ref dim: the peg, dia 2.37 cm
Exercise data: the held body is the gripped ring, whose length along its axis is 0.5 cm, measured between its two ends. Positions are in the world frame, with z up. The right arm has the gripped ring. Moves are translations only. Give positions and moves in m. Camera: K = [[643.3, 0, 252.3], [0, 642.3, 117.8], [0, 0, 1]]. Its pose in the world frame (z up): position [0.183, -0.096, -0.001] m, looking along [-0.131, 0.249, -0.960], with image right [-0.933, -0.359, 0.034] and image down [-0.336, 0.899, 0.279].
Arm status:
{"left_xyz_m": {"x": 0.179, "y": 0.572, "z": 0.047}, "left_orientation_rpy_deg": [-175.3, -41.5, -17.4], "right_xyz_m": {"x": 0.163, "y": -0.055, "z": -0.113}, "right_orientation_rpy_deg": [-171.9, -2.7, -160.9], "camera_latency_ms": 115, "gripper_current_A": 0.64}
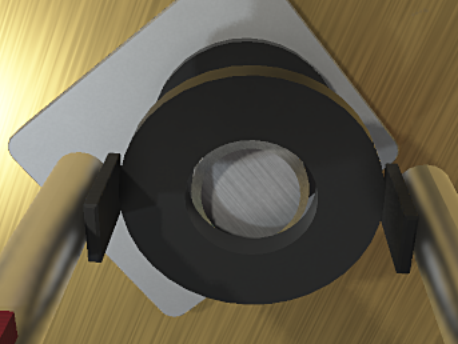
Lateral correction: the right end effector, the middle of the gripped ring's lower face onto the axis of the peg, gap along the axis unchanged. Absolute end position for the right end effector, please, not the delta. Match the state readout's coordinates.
{"x": 0.162, "y": -0.051, "z": -0.113}
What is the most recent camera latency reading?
115 ms
